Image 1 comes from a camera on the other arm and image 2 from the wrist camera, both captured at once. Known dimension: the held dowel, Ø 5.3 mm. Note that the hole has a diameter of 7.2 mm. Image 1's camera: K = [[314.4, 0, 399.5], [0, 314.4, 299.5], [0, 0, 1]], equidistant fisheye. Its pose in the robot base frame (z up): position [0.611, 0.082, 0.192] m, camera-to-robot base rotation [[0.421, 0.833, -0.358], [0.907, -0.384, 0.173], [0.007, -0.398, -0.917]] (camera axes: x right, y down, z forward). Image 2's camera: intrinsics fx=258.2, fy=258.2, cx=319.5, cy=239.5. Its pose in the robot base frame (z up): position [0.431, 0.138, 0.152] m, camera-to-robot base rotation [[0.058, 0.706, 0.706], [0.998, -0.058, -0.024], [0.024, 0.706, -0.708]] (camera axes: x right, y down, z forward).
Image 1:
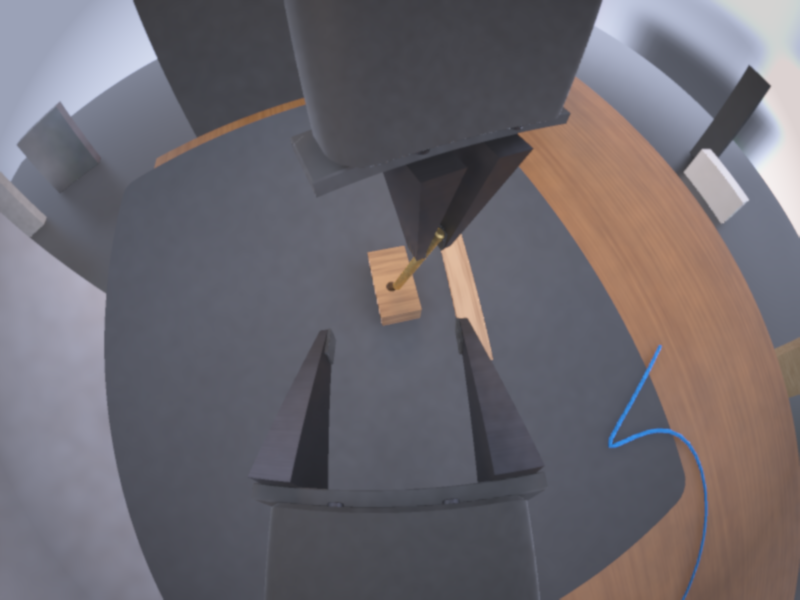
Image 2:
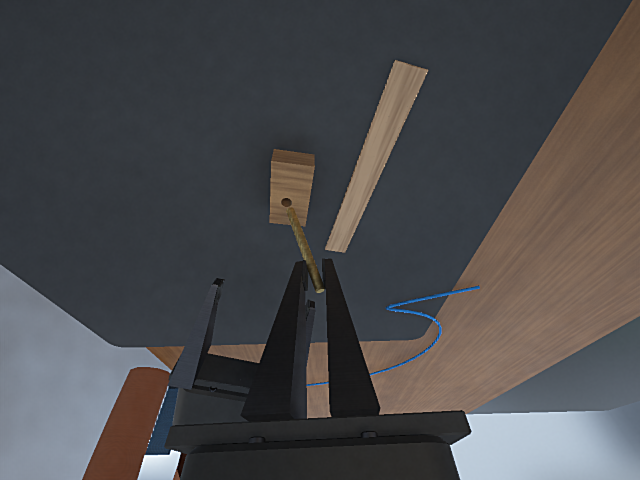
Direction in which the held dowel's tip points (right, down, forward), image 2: [-0.33, -0.75, 0.58]
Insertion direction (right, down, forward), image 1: [-0.01, 0.40, 0.92]
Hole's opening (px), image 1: [391, 286]
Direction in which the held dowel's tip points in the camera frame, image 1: [-0.33, 0.37, 0.87]
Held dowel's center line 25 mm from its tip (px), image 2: [300, 238]
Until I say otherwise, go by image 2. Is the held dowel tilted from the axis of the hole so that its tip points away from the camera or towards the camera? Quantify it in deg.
4 degrees towards
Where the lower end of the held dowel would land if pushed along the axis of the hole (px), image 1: [396, 289]
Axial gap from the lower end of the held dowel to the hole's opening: 3.7 mm
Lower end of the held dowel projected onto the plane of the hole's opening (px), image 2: [290, 206]
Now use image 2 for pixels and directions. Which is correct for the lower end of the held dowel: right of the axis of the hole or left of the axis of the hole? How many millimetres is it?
2.6 mm right
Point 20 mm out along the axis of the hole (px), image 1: [391, 271]
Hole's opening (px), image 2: [286, 202]
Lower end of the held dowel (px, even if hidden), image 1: [396, 286]
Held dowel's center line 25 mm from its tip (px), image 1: [411, 268]
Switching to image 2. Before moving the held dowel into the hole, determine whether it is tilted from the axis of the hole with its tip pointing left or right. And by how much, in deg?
19 degrees left
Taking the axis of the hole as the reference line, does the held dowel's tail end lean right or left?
Right
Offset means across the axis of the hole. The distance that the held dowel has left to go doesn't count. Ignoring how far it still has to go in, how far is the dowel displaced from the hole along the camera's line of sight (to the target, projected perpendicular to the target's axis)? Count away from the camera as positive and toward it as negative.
+2.5 mm
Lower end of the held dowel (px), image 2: [289, 209]
